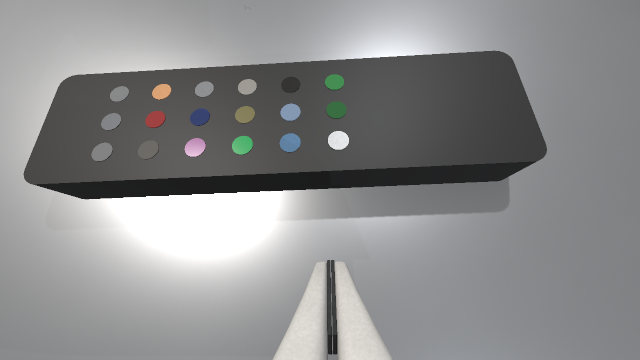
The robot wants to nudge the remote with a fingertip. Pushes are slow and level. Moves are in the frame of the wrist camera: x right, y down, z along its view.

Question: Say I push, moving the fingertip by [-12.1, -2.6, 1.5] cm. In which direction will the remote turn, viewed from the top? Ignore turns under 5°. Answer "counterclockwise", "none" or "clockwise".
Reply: none
